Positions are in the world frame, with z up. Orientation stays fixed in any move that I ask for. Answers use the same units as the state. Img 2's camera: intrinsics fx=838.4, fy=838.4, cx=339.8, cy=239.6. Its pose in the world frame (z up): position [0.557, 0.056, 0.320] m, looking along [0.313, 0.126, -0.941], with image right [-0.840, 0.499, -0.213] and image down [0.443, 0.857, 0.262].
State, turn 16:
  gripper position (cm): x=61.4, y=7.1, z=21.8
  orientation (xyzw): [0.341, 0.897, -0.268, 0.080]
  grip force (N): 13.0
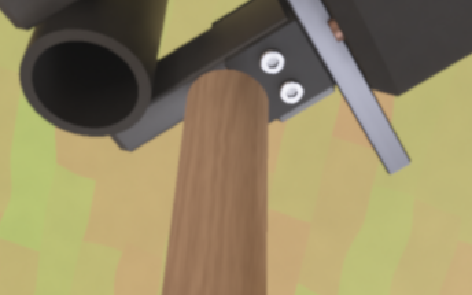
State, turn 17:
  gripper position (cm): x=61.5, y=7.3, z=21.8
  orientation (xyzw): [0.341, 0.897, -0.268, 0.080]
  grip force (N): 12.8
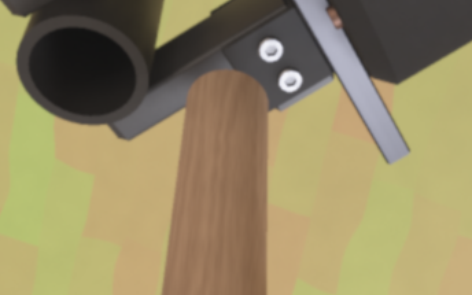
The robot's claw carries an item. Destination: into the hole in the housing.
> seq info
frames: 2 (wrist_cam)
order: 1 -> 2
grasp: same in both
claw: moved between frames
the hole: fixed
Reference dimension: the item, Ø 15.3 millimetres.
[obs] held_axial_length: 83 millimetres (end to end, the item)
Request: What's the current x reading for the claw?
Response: 61.5 cm
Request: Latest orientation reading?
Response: [0.341, 0.897, -0.268, 0.080]
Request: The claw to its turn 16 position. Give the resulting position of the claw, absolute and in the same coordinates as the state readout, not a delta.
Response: x=61.4, y=7.1, z=21.8
